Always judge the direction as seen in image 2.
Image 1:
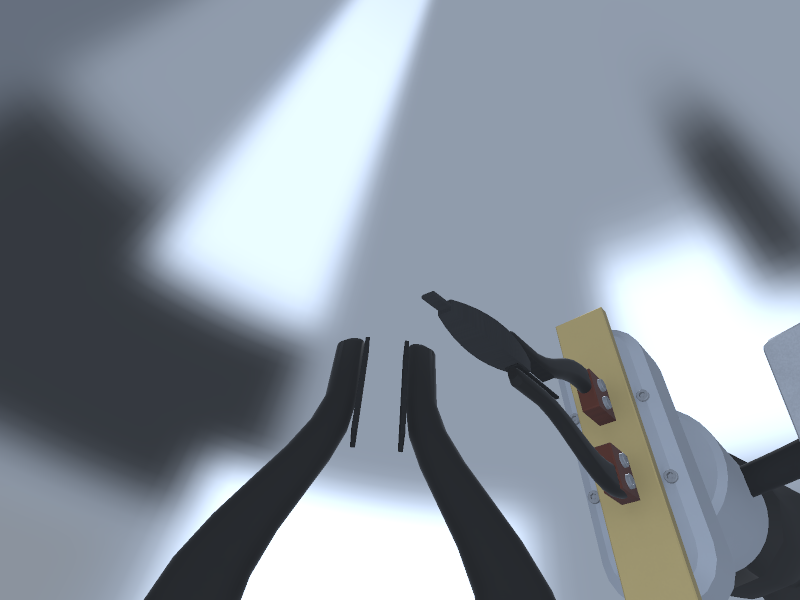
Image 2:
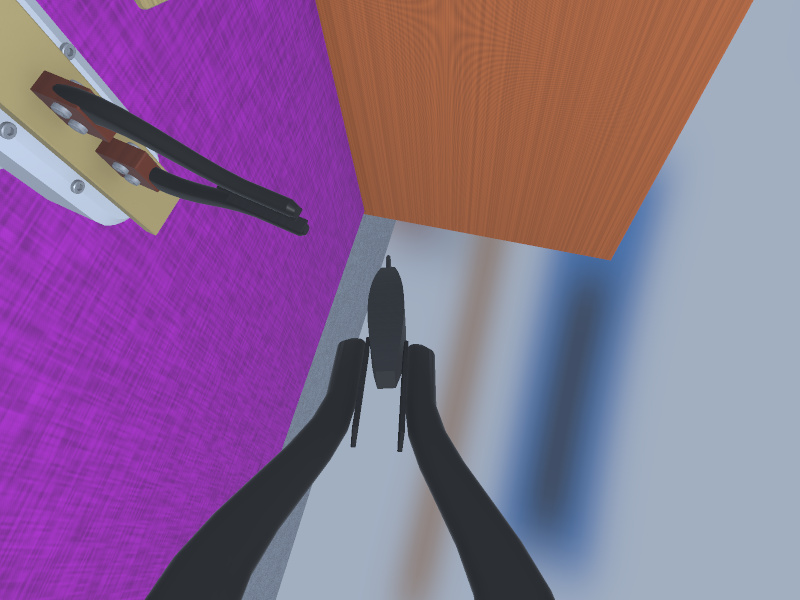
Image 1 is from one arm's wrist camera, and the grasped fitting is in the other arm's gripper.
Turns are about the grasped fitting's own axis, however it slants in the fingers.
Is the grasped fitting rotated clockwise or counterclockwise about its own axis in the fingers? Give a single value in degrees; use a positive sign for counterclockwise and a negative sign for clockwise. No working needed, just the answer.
9
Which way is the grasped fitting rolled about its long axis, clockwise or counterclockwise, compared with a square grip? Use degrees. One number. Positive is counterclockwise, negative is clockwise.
9
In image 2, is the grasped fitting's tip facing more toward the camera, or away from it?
Away
